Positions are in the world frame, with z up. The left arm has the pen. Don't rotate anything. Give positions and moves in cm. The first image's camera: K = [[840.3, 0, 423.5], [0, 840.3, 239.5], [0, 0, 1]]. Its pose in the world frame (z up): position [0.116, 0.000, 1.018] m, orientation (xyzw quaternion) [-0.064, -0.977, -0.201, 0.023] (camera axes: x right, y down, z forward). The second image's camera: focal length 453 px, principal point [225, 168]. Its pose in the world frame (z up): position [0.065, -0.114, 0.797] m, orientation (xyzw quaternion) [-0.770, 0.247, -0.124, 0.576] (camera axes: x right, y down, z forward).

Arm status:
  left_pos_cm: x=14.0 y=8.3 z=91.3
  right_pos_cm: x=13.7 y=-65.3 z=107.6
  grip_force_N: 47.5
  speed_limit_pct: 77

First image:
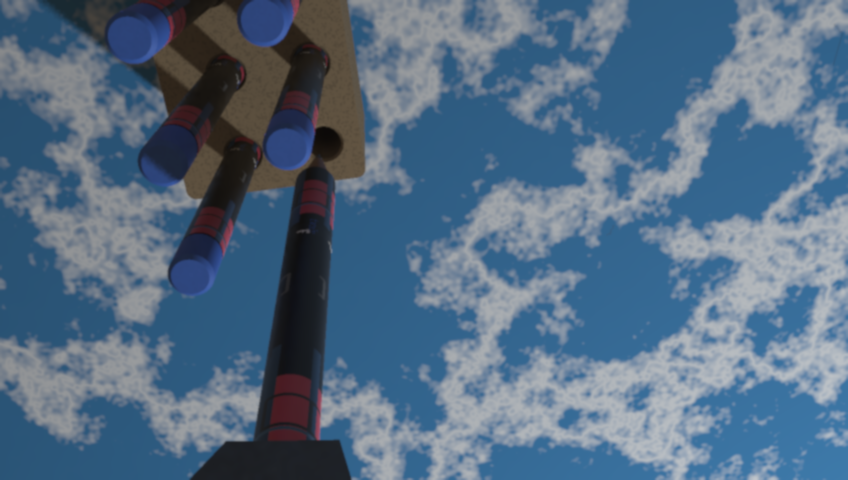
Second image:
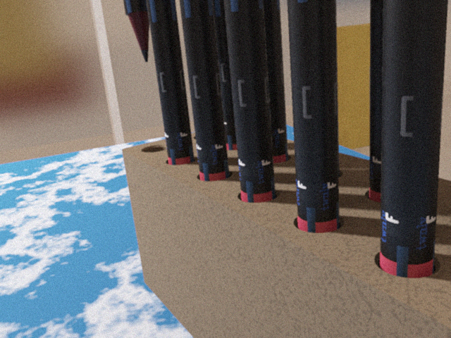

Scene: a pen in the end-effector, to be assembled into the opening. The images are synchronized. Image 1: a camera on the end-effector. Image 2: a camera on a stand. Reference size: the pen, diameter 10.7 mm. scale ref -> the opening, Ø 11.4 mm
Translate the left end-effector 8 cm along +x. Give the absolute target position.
x=22.0 y=8.3 z=91.3
